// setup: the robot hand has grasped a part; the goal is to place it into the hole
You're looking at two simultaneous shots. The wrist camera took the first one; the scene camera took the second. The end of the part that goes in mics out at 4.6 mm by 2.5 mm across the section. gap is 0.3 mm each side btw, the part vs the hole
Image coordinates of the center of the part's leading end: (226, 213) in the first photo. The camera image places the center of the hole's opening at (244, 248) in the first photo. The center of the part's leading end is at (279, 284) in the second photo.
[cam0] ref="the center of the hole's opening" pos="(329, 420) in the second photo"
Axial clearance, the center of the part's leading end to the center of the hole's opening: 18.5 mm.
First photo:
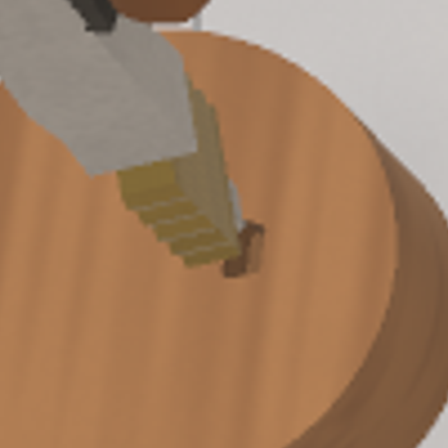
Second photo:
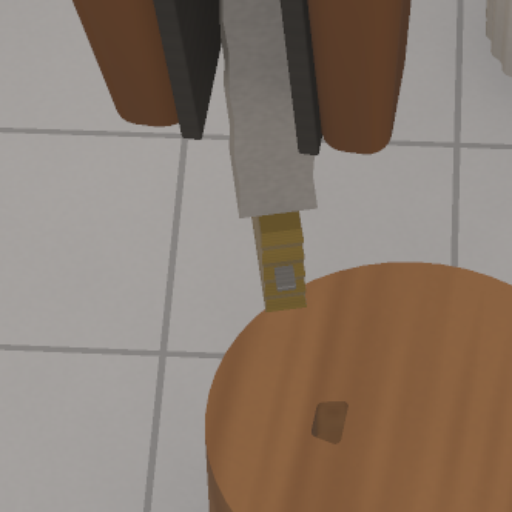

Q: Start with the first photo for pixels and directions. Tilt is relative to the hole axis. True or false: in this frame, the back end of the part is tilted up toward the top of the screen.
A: True

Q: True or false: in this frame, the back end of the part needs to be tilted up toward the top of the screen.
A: False

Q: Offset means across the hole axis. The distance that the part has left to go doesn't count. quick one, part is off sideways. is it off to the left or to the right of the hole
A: to the right

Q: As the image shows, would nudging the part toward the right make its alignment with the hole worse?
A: Yes

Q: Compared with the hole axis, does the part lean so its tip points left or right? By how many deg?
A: 0 deg

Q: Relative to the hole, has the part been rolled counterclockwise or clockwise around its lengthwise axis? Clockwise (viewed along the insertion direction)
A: counterclockwise

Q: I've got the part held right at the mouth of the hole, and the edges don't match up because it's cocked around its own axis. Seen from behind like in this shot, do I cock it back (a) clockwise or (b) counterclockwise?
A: a

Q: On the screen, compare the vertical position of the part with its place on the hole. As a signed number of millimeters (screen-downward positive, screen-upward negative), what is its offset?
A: +2 mm

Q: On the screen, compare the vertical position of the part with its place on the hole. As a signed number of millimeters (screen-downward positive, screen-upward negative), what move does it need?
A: -2 mm

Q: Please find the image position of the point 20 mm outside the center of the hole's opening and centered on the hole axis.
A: (150, 182)

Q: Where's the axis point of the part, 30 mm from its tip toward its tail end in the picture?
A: (62, 33)

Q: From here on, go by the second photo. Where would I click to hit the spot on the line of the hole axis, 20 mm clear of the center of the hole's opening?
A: (330, 296)

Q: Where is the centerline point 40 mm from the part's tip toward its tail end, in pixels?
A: (263, 25)

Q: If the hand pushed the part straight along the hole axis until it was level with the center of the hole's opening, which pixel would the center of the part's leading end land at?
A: (281, 398)

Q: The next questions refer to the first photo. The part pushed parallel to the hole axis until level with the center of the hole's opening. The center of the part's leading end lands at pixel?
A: (305, 271)
